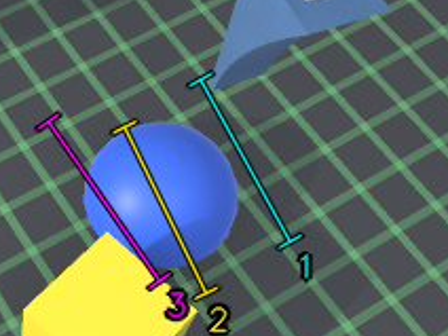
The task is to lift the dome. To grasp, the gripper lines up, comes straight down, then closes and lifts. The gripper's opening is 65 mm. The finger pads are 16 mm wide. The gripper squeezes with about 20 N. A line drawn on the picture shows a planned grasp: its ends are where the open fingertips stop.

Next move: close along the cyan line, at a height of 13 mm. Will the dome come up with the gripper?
No.
